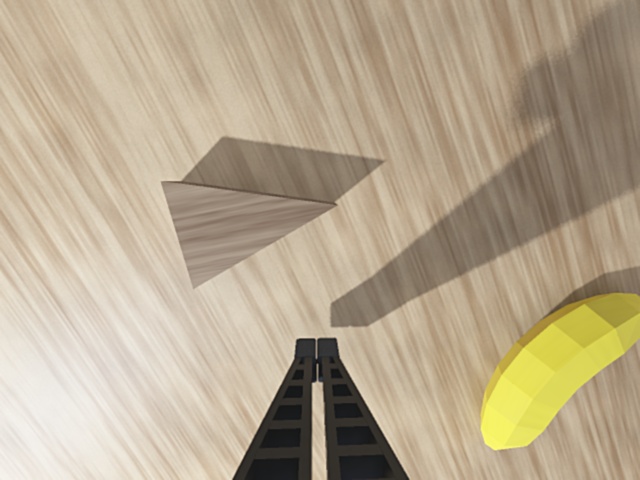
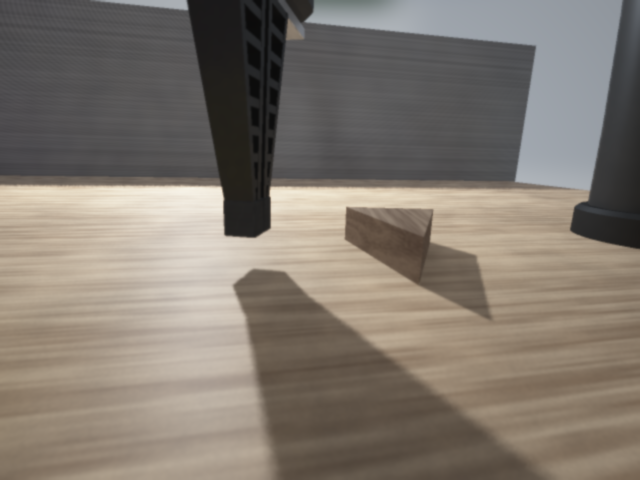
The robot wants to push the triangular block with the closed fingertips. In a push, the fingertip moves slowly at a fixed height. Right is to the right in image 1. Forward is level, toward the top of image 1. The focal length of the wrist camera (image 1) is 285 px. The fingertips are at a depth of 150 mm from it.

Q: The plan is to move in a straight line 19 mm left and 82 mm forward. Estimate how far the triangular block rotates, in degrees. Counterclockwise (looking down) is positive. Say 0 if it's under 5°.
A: 44

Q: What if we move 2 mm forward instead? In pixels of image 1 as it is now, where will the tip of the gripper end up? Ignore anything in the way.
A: (316, 347)

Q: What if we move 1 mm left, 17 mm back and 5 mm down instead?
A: (314, 372)
